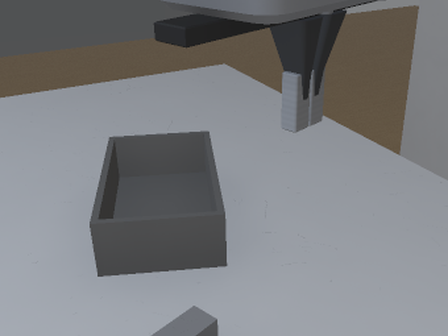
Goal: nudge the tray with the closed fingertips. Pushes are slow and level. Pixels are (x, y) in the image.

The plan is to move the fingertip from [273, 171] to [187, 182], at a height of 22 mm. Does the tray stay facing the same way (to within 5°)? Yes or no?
Yes
